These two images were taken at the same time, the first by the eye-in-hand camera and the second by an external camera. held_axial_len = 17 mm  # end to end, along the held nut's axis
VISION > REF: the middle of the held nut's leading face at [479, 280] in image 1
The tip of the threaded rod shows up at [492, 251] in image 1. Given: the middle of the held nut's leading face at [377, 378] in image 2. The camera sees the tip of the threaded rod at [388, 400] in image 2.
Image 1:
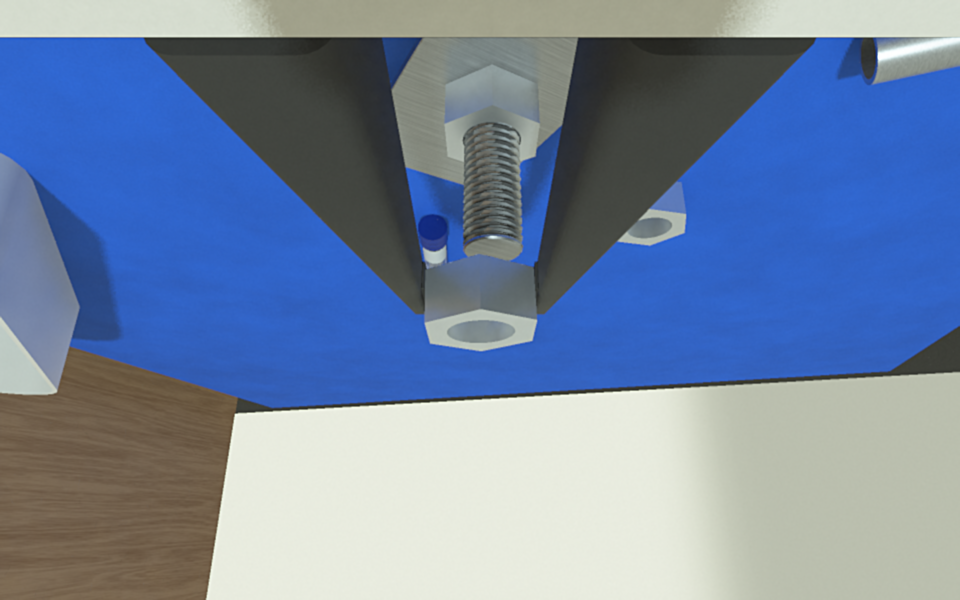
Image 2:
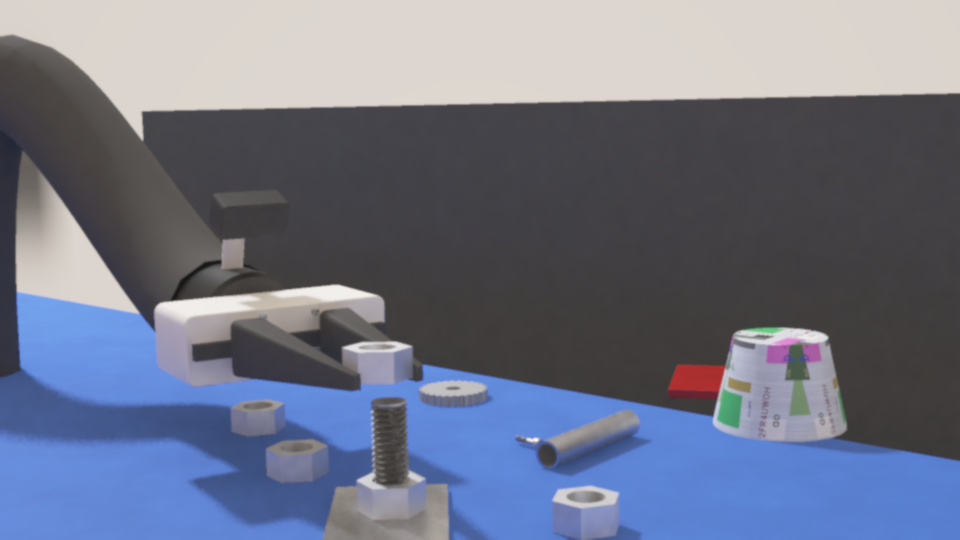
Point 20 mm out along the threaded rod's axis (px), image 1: [493, 309]
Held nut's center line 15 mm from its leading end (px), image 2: [377, 350]
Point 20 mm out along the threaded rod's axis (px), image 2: [387, 363]
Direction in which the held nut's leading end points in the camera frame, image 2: [0.01, 1.00, 0.10]
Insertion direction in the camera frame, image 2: [0.02, 0.99, 0.13]
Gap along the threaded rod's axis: 11.8 mm
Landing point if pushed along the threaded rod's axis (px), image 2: [378, 400]
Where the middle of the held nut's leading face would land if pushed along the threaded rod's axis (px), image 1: [479, 246]
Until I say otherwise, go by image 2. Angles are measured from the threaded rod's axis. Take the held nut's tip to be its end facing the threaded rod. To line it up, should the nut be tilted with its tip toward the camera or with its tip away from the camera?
Tilt it 2° with its tip away from the camera.
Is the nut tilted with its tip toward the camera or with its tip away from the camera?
It's tilted 2° with its tip toward the camera.
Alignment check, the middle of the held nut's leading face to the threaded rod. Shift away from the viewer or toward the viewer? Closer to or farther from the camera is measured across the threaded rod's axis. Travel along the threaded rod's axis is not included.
Toward
